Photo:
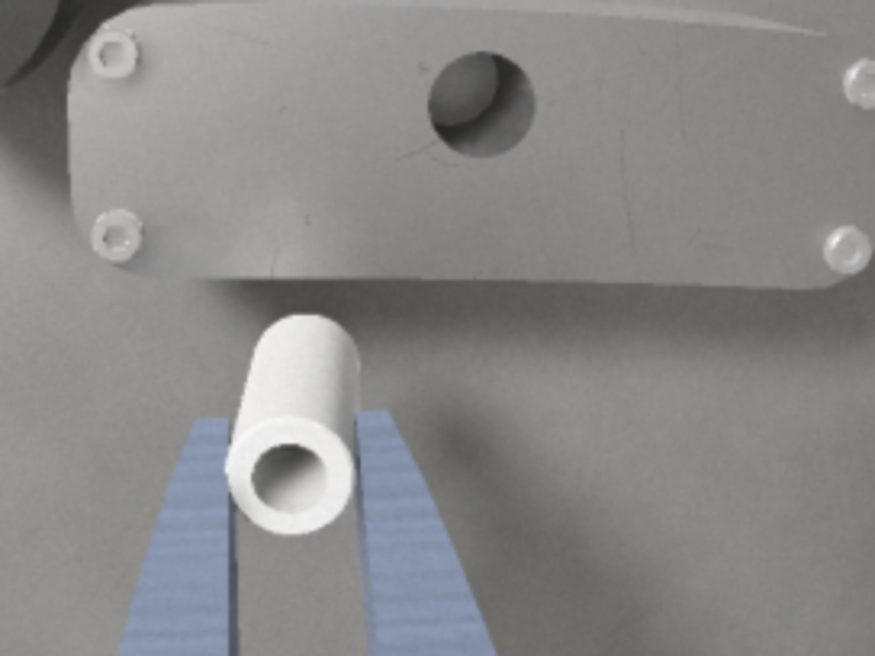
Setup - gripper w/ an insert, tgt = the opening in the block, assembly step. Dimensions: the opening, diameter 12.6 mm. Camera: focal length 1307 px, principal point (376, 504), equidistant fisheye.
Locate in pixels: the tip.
(306, 365)
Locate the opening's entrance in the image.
(482, 105)
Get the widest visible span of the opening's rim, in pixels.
108 px
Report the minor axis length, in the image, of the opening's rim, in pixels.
105 px
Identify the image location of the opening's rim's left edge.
(428, 105)
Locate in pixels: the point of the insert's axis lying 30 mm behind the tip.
(290, 473)
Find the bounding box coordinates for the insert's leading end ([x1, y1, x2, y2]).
[253, 314, 359, 413]
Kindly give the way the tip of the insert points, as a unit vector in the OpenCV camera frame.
[0.00, -0.44, 0.90]
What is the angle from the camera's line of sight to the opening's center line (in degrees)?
12°
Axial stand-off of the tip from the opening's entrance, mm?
Unclear when looking along the axis: about 0 to 16 mm. A look from the side would settle it.
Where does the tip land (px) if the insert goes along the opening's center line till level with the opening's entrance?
(304, 347)
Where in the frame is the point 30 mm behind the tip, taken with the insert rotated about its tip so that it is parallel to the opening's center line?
(316, 467)
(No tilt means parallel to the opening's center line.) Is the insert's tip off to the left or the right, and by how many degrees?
The right, 5°
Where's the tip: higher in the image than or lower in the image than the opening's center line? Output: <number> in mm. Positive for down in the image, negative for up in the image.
29.2
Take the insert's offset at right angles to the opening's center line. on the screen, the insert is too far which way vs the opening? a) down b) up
a
